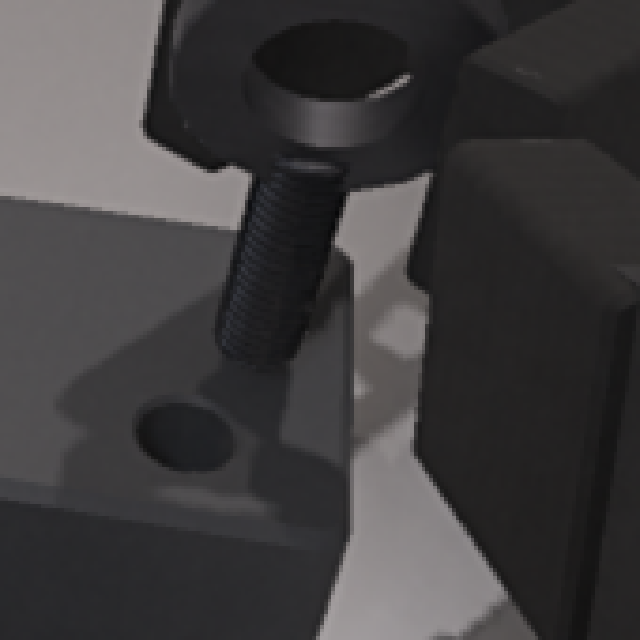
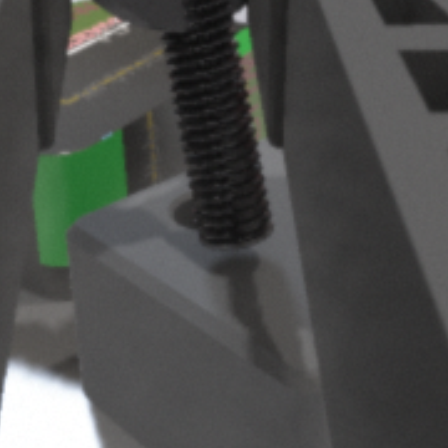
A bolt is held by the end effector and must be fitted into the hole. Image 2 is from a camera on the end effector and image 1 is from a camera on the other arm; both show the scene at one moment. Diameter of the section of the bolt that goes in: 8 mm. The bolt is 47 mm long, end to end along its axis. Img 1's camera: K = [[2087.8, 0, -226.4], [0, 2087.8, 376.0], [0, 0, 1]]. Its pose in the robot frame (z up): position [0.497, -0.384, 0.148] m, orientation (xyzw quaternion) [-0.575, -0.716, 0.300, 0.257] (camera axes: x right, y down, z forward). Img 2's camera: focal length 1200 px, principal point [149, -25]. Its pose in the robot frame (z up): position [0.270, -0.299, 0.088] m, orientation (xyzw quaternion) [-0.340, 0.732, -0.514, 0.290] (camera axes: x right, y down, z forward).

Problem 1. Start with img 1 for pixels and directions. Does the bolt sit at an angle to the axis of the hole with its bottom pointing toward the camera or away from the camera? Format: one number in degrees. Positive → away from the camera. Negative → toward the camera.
11
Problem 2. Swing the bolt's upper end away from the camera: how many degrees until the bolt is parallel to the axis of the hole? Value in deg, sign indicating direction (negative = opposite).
11
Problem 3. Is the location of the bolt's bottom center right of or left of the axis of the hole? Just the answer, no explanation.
Right
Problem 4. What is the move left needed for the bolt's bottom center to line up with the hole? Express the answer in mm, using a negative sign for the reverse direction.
3.9
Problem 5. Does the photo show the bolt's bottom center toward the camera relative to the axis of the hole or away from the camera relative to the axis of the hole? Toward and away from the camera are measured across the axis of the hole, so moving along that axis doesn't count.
Away
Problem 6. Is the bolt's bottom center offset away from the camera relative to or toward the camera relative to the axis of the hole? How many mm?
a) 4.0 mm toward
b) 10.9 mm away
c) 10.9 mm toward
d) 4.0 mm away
b
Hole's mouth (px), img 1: [187, 432]
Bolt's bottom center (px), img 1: [256, 337]
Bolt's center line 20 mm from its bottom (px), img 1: [299, 188]
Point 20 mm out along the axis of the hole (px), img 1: [227, 255]
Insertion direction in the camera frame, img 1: [-0.02, 0.73, 0.69]
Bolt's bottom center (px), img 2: [236, 236]
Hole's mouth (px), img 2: [210, 208]
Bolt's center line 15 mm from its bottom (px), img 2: [210, 96]
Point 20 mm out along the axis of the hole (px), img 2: [199, 42]
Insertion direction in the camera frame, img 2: [0.07, 0.95, 0.30]
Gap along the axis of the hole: 2.9 mm
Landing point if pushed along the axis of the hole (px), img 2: [238, 261]
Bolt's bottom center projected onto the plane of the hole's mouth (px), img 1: [251, 361]
